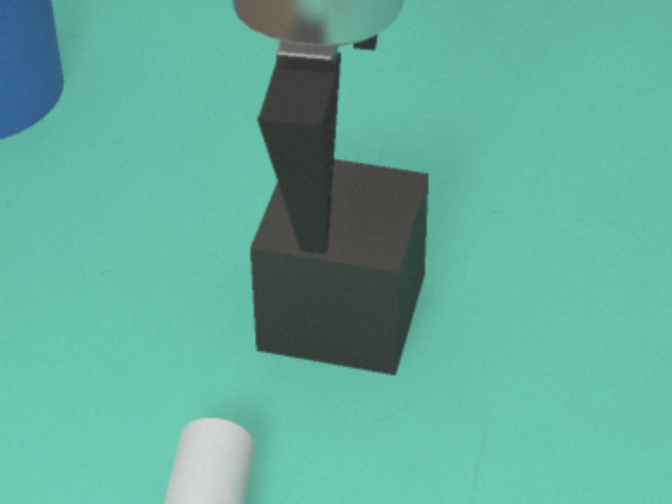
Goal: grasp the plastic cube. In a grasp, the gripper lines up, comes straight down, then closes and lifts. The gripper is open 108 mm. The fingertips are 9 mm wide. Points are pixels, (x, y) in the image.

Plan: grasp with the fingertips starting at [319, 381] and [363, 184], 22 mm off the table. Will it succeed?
Yes
